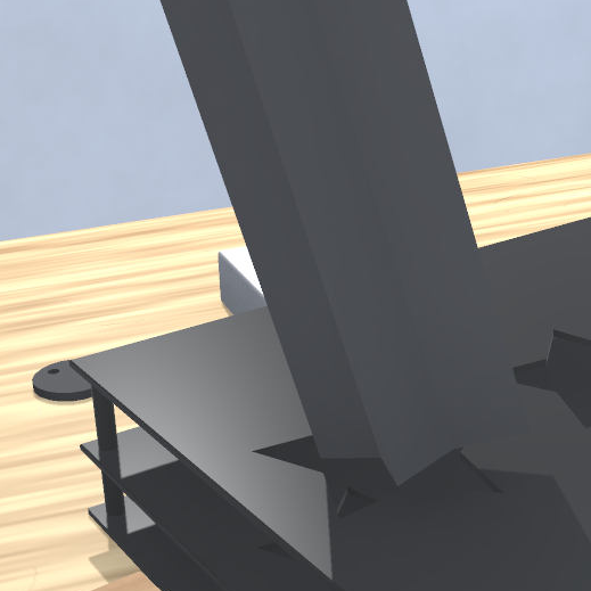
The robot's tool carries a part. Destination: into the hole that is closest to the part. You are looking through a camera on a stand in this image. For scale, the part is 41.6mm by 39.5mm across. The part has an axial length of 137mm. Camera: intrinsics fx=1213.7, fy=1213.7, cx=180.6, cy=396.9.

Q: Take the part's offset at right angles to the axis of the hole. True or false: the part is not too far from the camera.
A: True

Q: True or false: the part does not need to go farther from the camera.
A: False

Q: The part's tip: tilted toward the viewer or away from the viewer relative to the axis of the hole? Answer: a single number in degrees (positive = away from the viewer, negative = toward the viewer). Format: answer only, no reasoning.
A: -3.6

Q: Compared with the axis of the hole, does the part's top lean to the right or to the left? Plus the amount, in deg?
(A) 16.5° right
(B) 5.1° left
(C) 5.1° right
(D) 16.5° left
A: D

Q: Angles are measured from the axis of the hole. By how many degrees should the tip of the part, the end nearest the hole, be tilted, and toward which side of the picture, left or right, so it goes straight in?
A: 16.5° to the left

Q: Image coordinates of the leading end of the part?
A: (430, 429)

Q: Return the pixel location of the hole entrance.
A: (384, 451)

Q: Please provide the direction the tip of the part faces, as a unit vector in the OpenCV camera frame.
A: [0.34, 0.89, 0.31]

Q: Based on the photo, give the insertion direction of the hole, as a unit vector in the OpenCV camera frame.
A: [0.08, 0.90, 0.44]

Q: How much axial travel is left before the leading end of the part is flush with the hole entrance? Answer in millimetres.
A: 8.8 mm

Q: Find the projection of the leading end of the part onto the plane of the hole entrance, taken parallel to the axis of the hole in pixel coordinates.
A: (429, 469)
